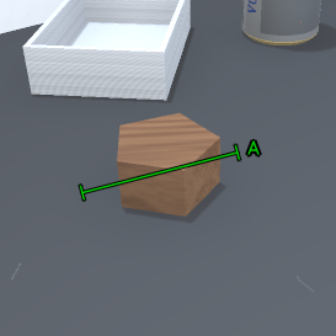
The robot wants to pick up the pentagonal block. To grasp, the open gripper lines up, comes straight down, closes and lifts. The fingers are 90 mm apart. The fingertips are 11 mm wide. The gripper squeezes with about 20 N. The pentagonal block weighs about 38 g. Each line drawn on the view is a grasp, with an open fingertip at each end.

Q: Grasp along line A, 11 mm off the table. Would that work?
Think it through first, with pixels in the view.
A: Open fingertips: [82, 192] and [237, 152]
Way in: clear.
The fingers overlap it by 18 mm from their tips.
Width at the pads: 55 mm
Once gripped, the pads press on it about 20° from head-on.
Weight: about 38 g
Center of mass: [165, 162], 3 mm horizontally from the middle of where it's gripped
The pads can hold that.
Answer: Yes.
